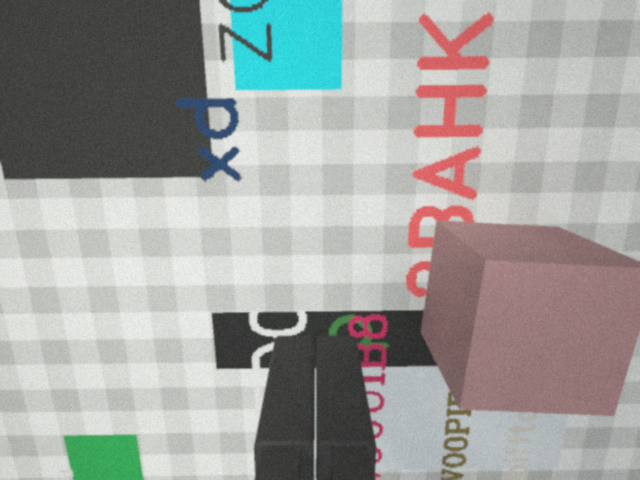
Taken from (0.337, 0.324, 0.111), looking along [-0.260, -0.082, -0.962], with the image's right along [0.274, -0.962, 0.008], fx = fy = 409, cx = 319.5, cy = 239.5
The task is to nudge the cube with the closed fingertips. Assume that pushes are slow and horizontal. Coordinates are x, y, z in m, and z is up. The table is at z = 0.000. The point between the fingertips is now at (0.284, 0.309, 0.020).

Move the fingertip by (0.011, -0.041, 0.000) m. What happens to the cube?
It slides, and turns counterclockwise by about 30° (seen from above).
